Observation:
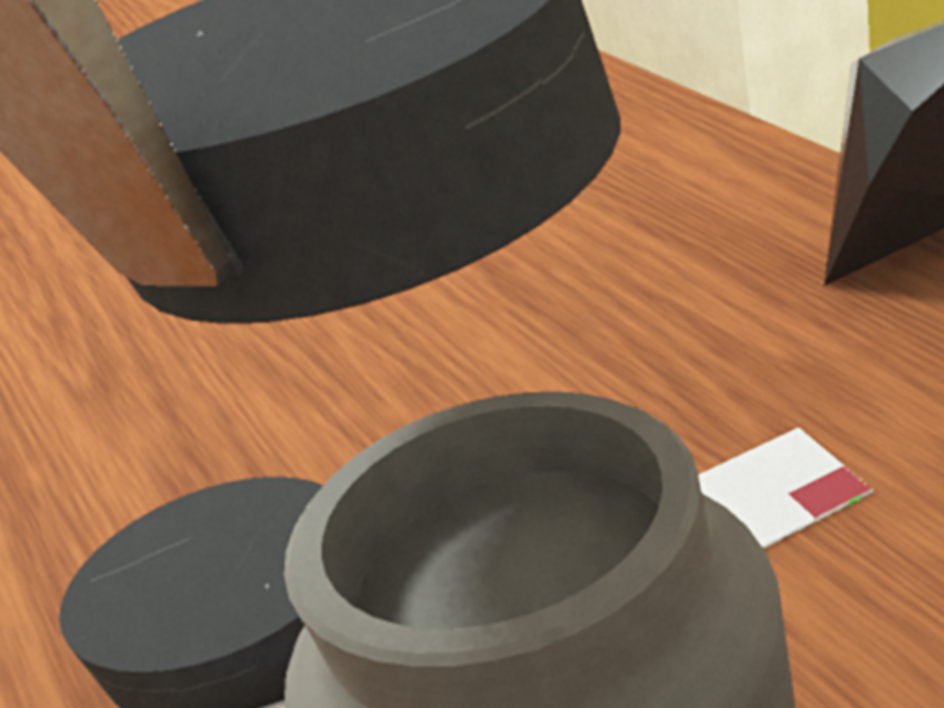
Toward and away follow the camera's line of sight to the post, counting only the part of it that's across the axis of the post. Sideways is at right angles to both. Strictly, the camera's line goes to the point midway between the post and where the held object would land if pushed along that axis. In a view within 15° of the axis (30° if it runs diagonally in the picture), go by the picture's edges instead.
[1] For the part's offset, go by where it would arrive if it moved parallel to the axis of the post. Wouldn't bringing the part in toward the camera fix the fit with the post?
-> Yes
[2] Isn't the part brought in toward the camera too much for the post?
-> No
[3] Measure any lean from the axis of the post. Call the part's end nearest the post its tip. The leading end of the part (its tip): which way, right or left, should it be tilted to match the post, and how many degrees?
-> Left, 7°
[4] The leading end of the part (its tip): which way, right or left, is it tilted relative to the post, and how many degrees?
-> Right, 7°
